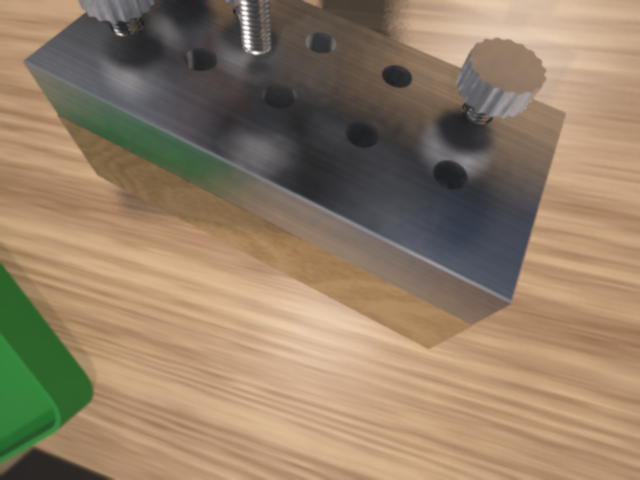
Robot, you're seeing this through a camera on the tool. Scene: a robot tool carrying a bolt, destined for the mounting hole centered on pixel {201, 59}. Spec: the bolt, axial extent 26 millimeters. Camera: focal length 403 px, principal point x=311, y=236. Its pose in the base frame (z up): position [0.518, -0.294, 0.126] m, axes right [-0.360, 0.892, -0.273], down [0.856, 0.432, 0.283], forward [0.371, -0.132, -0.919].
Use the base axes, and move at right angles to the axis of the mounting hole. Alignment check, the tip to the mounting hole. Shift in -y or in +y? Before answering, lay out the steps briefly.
Move right ≈ -11.5 mm, along [-0.39, 0.81, -0.44]
Move away from the camera ≈ -0.1 mm, along [-0.55, -0.58, -0.59]
y: -11.5 × 0.81 + -0.1 × -0.58 = -9.3 mm
=> -y
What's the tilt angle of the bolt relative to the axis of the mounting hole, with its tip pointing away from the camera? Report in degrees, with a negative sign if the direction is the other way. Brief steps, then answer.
If it were straight, the bolt would be seen about 51° from end-on
It's seen about 54° from end-on
Its rear end leans 54 - 51 = 3° away from the camera, so its tip points towards the camera
=> -3
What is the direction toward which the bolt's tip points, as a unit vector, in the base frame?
[0.76, 0.03, -0.65]
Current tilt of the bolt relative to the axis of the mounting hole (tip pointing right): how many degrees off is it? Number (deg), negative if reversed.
+1
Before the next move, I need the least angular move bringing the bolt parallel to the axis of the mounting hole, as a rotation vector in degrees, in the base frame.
[-2, 2, -2]
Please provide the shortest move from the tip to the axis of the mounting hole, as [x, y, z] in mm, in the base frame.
[4.5, -9.3, 5.1]
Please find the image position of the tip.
x=257, y=45
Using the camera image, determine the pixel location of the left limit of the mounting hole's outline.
x=184, y=59
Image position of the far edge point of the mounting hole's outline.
x=200, y=47
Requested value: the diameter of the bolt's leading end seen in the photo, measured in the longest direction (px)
28
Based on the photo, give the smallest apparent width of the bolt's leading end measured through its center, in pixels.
18
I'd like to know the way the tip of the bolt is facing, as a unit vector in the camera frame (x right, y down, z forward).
[-0.07, 0.48, 0.87]
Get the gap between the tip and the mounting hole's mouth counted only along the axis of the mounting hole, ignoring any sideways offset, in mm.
2.8
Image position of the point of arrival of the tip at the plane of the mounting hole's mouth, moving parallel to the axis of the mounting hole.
x=257, y=56
